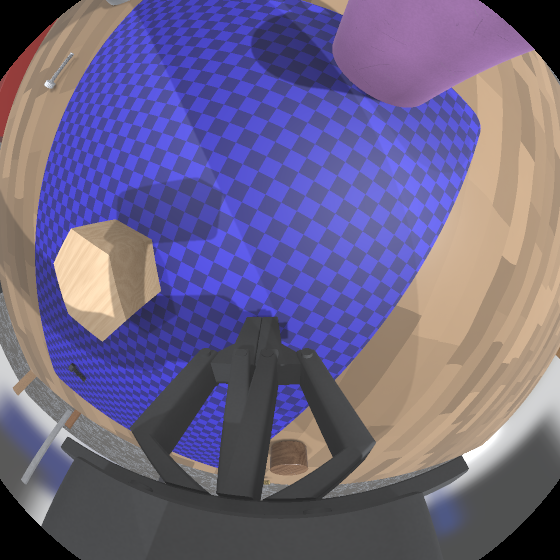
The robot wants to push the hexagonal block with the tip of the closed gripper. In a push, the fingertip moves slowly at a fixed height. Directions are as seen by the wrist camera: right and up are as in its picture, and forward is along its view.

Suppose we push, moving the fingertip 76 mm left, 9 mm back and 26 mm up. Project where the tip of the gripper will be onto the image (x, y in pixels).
(134, 278)

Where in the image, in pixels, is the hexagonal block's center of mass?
(105, 277)

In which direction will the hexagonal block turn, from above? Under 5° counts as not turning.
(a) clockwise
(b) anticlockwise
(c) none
c

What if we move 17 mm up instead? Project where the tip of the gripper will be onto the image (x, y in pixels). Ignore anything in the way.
(262, 295)

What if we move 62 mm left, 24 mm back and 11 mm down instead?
(141, 351)
